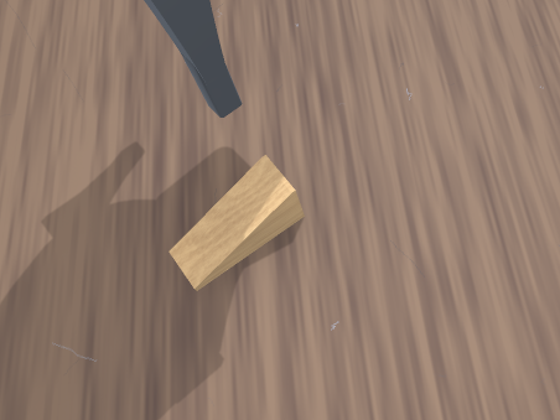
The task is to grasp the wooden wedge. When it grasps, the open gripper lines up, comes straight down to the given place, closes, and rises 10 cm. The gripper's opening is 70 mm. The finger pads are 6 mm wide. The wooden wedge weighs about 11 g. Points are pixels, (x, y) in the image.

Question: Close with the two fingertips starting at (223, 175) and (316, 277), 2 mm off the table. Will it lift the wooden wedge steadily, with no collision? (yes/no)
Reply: yes
